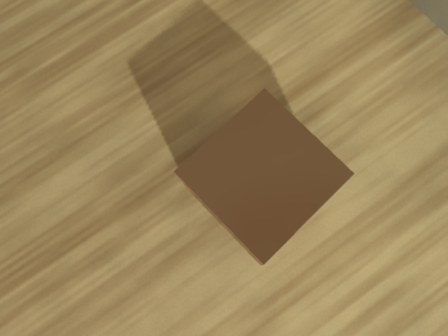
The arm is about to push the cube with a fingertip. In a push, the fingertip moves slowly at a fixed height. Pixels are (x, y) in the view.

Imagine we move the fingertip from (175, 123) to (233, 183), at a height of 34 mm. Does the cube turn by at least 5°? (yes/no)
yes
